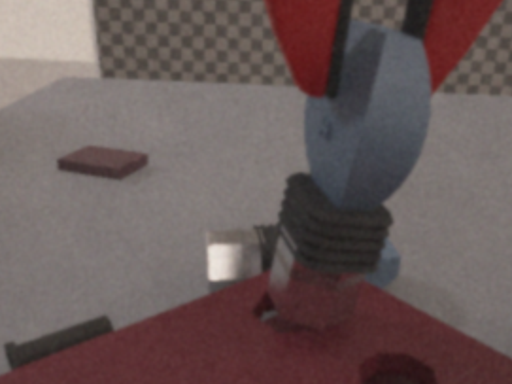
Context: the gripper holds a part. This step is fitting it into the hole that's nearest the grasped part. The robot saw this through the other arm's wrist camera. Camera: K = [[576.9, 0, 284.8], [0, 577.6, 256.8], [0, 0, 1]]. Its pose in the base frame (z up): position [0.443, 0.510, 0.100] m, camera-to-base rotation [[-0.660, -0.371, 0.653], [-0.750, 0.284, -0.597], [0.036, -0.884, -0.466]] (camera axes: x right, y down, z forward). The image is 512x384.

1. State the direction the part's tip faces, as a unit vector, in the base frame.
[0.11, 0.14, -0.98]
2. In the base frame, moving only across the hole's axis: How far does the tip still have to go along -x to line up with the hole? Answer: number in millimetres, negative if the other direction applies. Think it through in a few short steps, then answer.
Move right ≈ -3.6 mm, along [-0.70, -0.71, 0.00]
Move to the far side ≈ 3.8 mm, along [0.71, -0.70, 0.00]
x: -3.6 × -0.7 + 3.8 × 0.71 = 5.2 mm
So: -5.2
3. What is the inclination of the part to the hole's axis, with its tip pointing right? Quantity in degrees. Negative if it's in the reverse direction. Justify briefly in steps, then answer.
Tip at (308, 305)
50 mm back along its center line: (366, 95)
If it were straight, that would be at (322, 90)
The difference has a component of 44.7 px right
At about 5.08 px/mm, that's 44.7 / 5.08 = 8.8 mm
Its rear end leans asin(8.8 / 50) = 10° that way, so its tip points left
So: -10
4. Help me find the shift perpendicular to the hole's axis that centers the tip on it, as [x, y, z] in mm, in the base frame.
[5.2, -0.2, 0.0]
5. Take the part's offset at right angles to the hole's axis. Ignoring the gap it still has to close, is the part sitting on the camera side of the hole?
Yes
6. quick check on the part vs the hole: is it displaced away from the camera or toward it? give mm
toward the camera, 3.8 mm
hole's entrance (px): (293, 309)
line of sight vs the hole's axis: 57°
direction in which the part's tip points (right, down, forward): [-0.21, 0.87, 0.45]
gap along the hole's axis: 4.0 mm
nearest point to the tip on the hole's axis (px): (294, 295)
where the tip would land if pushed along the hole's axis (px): (307, 319)
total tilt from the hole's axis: 10°
